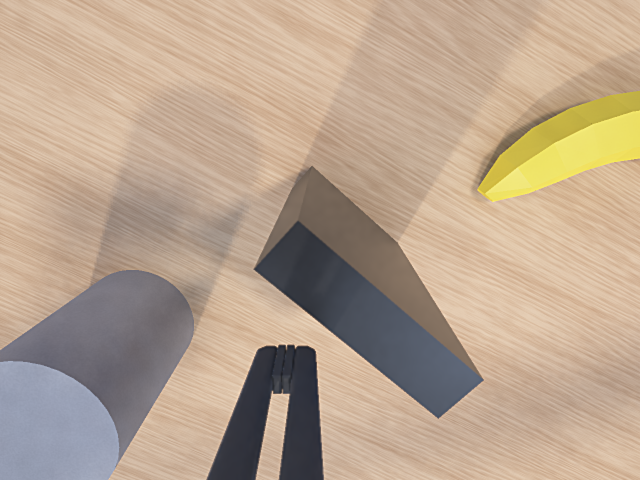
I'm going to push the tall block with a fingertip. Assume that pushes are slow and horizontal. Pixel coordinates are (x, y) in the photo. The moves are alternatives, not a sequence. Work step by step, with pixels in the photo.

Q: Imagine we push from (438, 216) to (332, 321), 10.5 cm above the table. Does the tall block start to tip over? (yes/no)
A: Center of mass: (354, 250)
The push is 10.5 cm up, and the edge of the base is 0.8 cm past the center of mass.
Tipping takes table friction over about 0.1, and most tables have more.
Answer: yes

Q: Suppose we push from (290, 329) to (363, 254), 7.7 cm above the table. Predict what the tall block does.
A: Center of mass: (354, 250)
The push is 7.7 cm up, and the edge of the base is 0.8 cm past the center of mass.
Tipping takes table friction over about 0.1, and most tables have more.
Answer: It starts to tip over.
